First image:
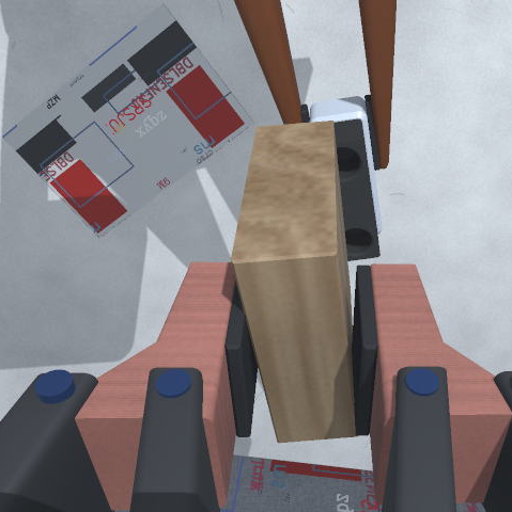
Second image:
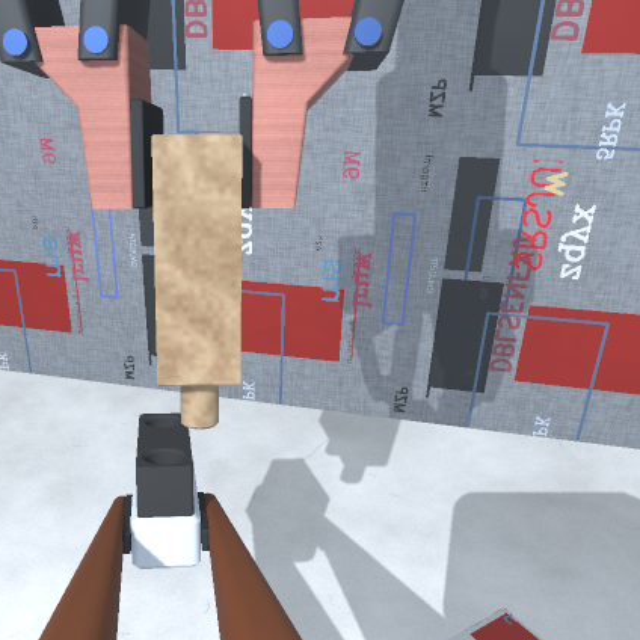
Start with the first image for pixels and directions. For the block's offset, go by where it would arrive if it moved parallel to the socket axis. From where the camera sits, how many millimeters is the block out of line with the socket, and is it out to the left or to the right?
10.1 mm, to the left
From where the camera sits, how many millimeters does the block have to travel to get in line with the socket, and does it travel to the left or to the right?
10.1 mm, to the right
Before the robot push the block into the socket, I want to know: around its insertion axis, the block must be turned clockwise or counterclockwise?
Counterclockwise
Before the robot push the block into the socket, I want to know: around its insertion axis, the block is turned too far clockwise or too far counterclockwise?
Too far clockwise
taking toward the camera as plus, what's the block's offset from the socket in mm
+12.3 mm
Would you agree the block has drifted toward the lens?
Yes
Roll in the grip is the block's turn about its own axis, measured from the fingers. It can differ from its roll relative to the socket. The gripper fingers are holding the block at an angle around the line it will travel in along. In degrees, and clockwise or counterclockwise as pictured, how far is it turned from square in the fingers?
7 degrees, counterclockwise
